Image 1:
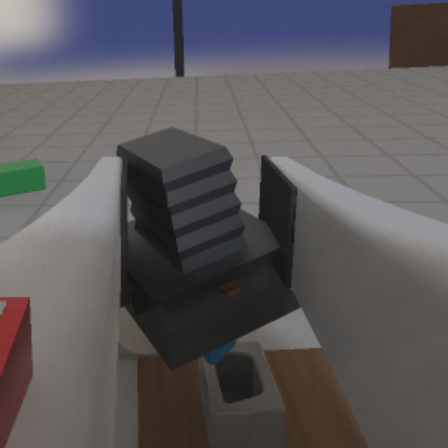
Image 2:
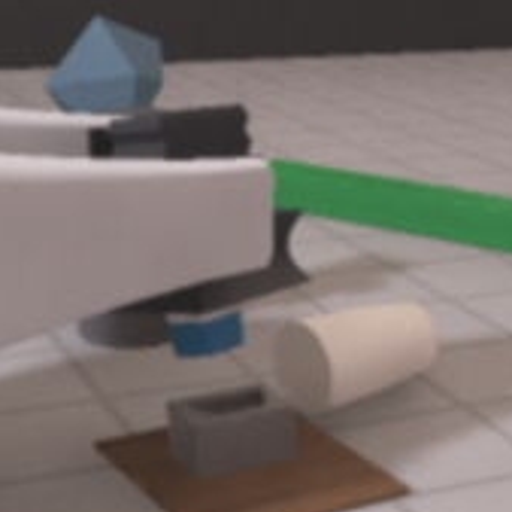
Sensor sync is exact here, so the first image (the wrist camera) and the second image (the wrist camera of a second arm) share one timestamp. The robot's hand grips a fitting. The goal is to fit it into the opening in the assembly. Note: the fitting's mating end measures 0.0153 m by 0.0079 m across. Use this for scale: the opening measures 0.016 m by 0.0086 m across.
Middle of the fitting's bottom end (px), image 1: [208, 338]
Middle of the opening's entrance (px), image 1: [237, 373]
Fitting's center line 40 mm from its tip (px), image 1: [170, 160]
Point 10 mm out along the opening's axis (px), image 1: [237, 331]
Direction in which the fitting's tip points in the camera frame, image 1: [0.22, 0.95, 0.24]
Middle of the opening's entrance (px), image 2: [230, 402]
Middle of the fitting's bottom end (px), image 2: [214, 349]
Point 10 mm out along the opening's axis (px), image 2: [228, 352]
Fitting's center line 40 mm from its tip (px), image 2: [180, 129]
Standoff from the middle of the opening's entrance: 9 mm
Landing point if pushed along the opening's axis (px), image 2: [216, 392]
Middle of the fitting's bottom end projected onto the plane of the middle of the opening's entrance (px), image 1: [209, 375]
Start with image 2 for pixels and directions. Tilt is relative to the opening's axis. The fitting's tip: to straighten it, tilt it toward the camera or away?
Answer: Away, by 7°.
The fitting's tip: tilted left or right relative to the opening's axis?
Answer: Right
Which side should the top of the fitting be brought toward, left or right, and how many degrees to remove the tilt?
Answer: Right, 6°
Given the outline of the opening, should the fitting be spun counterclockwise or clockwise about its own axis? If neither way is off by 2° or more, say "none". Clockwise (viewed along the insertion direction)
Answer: Clockwise
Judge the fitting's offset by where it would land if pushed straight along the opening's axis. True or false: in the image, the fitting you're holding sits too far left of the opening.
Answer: True
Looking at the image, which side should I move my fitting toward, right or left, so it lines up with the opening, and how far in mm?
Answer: Right, 3 mm
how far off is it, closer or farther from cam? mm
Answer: farther, 5 mm
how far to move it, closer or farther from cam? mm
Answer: closer, 5 mm
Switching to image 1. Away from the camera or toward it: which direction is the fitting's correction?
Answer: Away from the camera.
